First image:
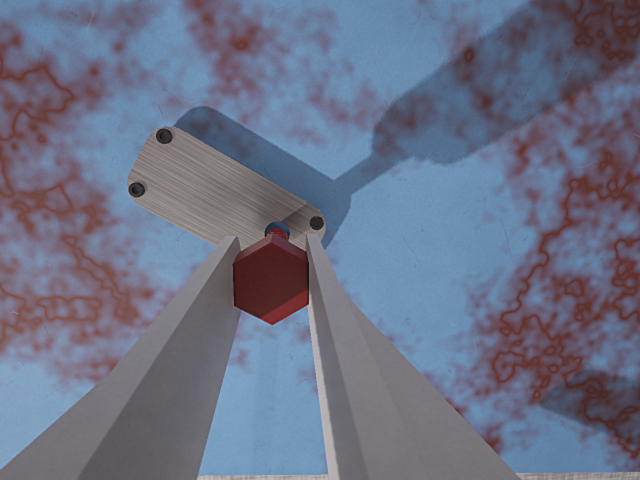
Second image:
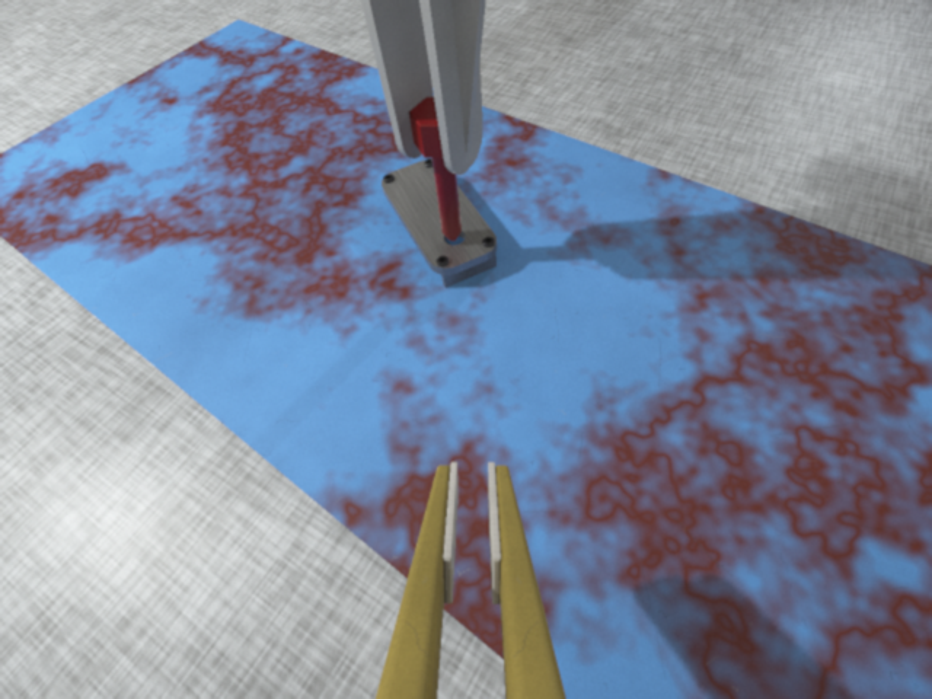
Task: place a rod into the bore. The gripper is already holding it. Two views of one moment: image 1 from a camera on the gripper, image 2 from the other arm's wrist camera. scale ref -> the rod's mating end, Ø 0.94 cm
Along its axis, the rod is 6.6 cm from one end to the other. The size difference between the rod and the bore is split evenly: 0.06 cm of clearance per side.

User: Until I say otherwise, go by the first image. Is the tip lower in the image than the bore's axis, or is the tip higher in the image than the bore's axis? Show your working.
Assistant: Tip at (277, 237), bore at (277, 233)
Gap along the axis ≈ 0.2 mm
Pushed straight in, it lands at (277, 237)
Its miss has a component of 3.2 px toward the bottom of the picture
Scale that way ≈ 2.33 px/mm
Offset = 3.2 / 2.33 = 1.4 mm
Answer: Lower
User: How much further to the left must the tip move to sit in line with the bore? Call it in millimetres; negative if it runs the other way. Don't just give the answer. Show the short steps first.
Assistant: Tip at (277, 237), bore at (277, 233)
Gap along the axis ≈ 0.2 mm
Pushed straight in, it lands at (277, 237)
Its miss has a component of 0.1 px to the right
Scale that way ≈ 2.4 px/mm
Offset = 0.1 / 2.4 = 0.0 mm
Answer: 0.0
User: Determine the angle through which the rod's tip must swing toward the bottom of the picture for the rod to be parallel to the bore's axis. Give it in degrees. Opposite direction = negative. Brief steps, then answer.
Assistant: Tip at (277, 237)
50 mm back along its center line: (273, 268)
If it were straight, that would be at (273, 271)
The difference has a component of 3.0 px toward the top of the picture
At about 3.23 px/mm, that's 3.0 / 3.23 = 0.9 mm
Its back end leans asin(0.9 / 50) = 1° that way, so its tip points toward the bottom of the picture
Answer: -1
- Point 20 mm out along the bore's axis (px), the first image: (275, 244)
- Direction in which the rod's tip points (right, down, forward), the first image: [-0.08, -0.18, 0.98]
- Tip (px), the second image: (452, 238)
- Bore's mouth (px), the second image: (454, 237)
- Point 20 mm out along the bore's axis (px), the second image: (450, 204)
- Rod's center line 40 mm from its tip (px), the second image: (444, 168)
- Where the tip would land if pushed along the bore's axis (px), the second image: (452, 239)
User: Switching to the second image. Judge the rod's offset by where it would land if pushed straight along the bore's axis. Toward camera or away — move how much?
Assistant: 1.1 mm away from the camera.
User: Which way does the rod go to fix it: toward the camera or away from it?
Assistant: Away from the camera, 1.1 mm.
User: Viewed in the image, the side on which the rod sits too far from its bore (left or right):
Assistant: Left
